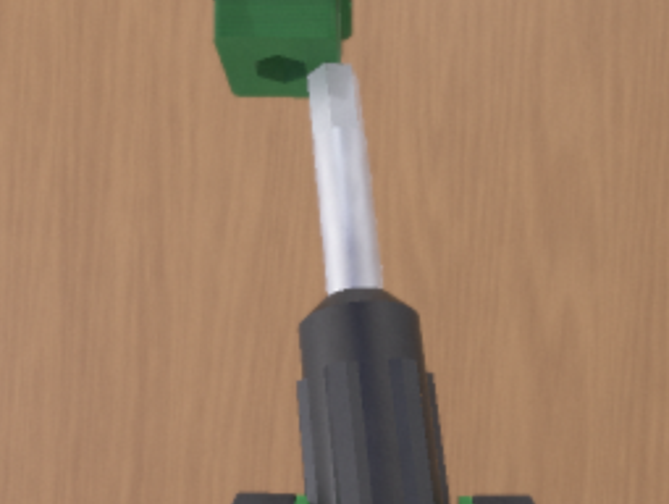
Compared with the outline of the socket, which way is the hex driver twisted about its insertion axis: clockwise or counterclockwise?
It's twisted counterclockwise.
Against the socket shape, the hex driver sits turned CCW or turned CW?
CCW
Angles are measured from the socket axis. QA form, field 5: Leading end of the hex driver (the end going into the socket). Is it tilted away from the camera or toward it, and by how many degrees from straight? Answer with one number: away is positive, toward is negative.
9°
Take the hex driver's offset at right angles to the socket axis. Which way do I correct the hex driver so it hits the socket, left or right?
left
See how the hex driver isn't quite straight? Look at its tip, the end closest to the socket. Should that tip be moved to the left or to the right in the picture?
Right
